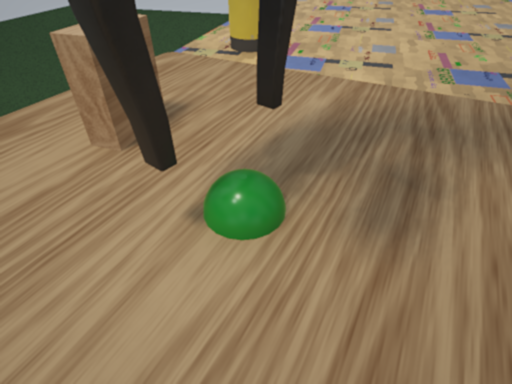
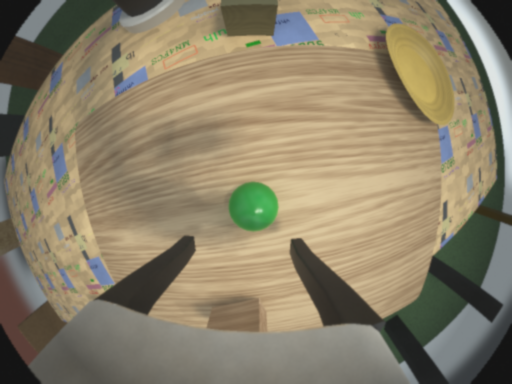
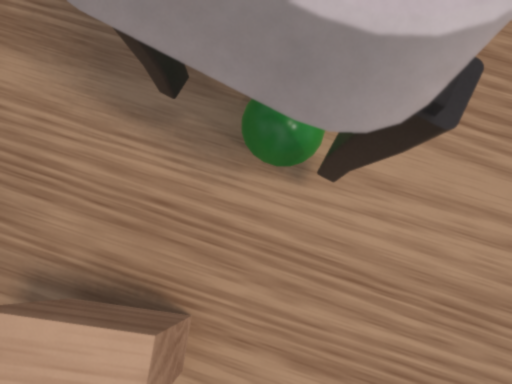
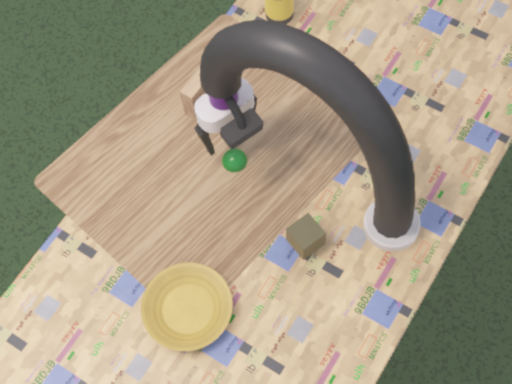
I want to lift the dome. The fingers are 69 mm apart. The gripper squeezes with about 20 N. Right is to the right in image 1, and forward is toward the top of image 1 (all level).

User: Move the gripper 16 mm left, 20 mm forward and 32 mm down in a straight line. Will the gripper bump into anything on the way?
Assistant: No.
